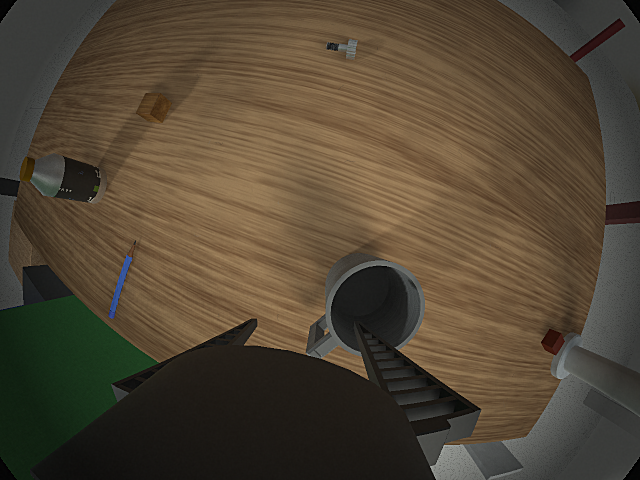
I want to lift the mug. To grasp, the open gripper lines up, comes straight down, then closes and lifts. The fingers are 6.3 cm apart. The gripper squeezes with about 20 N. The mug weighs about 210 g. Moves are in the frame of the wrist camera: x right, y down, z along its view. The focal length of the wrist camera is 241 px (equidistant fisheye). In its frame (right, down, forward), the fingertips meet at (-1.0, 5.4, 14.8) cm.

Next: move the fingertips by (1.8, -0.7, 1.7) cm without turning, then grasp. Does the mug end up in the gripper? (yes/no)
yes

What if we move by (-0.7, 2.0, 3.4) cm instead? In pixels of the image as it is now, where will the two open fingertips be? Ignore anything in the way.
(261, 330) and (338, 333)

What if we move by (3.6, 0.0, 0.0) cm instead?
(312, 324) and (406, 322)

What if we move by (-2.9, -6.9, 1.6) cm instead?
(222, 219) and (309, 218)

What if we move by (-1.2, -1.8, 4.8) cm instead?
(256, 282) and (331, 284)
